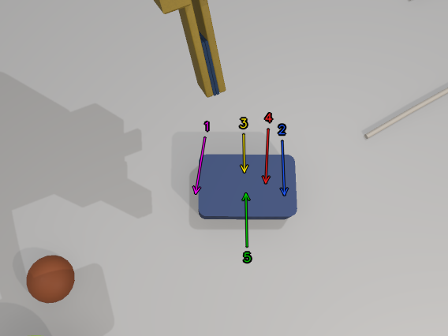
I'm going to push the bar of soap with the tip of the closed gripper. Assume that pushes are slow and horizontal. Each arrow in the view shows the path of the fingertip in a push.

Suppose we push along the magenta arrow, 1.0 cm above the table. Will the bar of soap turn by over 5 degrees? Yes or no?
Yes
